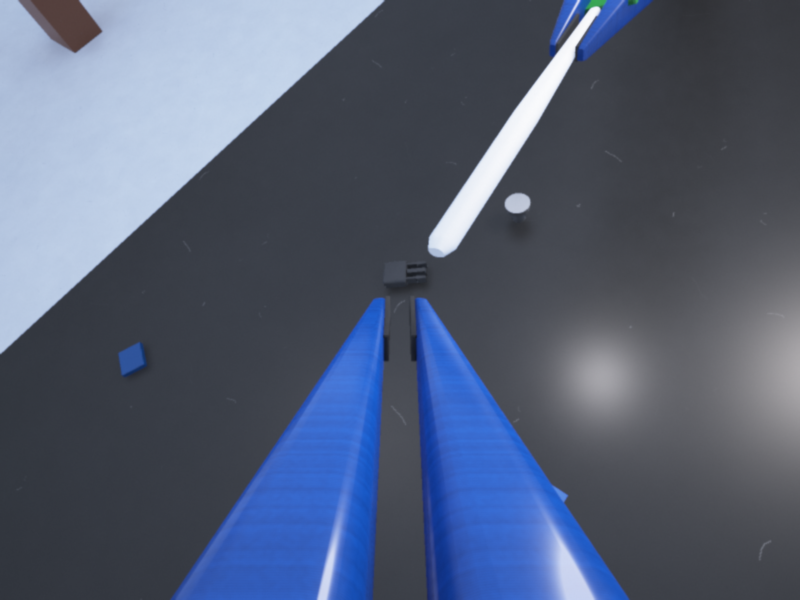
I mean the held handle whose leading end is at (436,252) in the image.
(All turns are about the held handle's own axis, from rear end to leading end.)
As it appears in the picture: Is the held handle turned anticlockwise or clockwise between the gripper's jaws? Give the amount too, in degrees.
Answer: Anticlockwise, 21°
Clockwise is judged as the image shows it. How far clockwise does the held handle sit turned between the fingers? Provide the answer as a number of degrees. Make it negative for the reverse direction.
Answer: -21
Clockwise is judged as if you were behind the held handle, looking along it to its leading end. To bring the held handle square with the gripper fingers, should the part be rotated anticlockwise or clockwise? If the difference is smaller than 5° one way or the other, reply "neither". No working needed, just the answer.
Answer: Anticlockwise
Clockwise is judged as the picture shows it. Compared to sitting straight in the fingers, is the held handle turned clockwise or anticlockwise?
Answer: Anticlockwise
